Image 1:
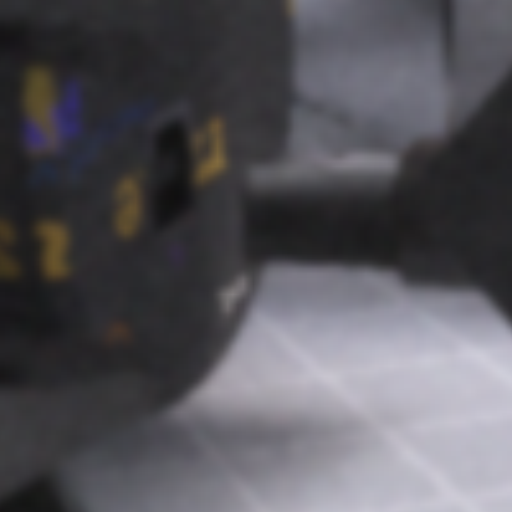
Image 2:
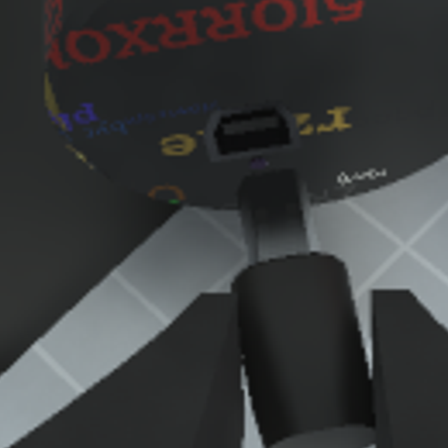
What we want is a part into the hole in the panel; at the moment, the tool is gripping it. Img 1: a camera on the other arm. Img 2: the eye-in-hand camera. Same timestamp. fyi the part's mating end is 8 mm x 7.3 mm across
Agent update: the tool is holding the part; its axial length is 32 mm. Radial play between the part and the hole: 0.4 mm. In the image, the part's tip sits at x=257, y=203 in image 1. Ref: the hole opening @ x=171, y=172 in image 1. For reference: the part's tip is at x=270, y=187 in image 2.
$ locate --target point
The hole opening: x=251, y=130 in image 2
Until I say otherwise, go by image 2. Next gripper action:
Tilt the part's rear end 3° to the left, pivoting on its tip. Turn it 3° anticlockwise, as seen from its rear end. Move the part 1.3 mm to the left and 2.5 mm nearer to the camera. Then guide it straight in.
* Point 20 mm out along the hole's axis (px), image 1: x=422, y=185
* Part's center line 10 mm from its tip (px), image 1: x=384, y=209
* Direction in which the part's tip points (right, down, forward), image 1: [-0.93, -0.04, 0.36]
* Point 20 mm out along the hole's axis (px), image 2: x=272, y=281
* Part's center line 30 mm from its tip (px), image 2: x=318, y=427
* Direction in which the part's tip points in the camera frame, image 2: [-0.20, -0.91, 0.36]
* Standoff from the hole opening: 6.6 mm
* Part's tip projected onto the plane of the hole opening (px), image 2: x=263, y=141
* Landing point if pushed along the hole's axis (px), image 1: x=178, y=199
